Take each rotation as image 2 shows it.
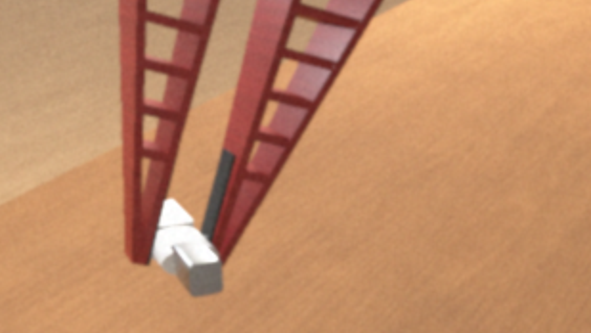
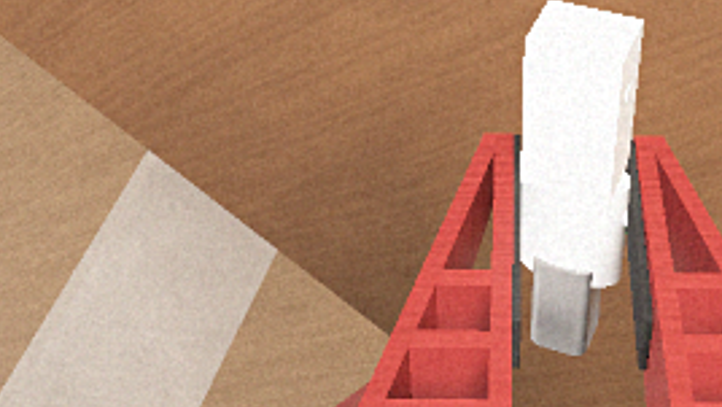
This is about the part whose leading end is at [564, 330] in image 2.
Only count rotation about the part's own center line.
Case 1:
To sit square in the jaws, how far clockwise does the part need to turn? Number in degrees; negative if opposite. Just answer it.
-20
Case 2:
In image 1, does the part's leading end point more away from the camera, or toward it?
Toward
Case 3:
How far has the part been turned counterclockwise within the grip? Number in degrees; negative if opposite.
-20
